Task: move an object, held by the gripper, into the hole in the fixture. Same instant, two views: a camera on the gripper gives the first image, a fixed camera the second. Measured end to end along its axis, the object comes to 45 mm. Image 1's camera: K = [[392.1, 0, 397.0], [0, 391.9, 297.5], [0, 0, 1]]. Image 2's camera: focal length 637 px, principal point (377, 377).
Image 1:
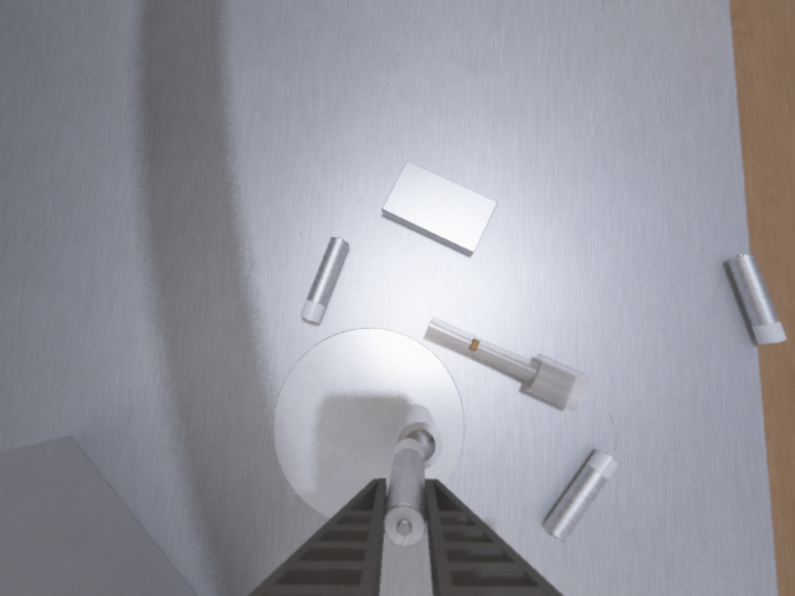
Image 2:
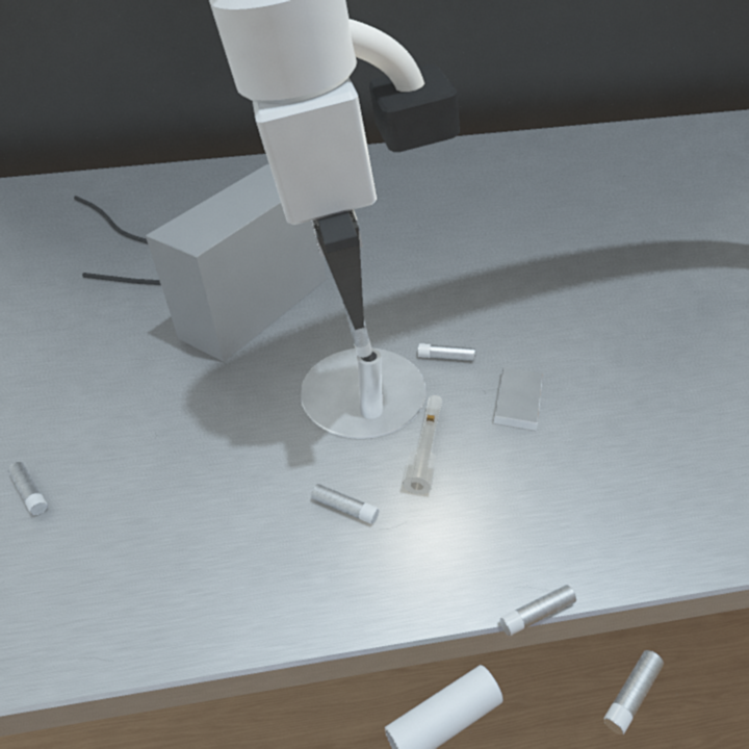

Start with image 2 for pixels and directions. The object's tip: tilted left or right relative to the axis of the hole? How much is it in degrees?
9° right
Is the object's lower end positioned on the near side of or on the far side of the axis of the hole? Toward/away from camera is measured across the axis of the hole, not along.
Far side
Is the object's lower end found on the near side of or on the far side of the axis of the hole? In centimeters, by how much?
0.33 cm to the far side
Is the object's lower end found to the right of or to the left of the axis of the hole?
Left
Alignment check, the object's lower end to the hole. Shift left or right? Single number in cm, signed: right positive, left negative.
0.29
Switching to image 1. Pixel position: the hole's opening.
(419, 445)
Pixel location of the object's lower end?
(409, 452)
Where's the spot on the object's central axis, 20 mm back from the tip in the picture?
(407, 479)
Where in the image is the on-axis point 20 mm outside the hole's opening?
(422, 460)
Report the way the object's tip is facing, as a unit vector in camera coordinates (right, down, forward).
[0.06, -0.01, 1.00]
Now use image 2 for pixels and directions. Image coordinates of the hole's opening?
(368, 356)
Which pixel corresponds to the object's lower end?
(364, 352)
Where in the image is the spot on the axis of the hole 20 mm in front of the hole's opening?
(367, 333)
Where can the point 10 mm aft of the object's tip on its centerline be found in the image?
(361, 341)
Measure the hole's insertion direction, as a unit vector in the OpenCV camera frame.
[0.02, 0.72, 0.70]
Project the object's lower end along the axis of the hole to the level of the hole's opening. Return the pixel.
(364, 353)
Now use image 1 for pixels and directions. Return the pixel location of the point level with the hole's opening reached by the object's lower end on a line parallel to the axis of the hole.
(409, 452)
